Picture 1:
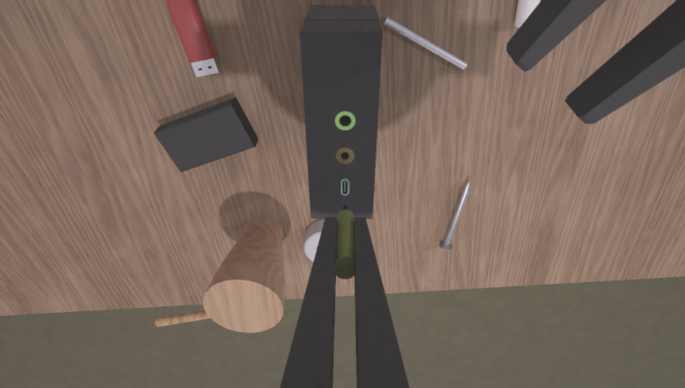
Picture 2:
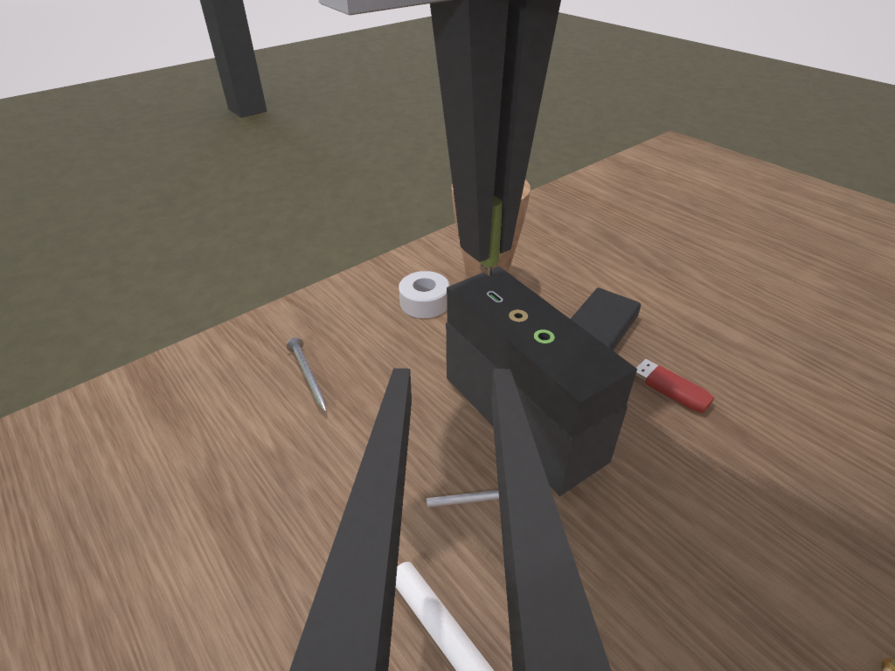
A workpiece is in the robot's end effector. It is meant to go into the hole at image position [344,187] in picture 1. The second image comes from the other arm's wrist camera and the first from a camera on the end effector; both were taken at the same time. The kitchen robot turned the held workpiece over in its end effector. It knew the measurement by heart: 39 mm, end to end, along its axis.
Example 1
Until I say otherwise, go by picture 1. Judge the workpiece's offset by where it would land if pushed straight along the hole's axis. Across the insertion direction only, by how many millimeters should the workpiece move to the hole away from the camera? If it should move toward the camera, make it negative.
-7.6 mm
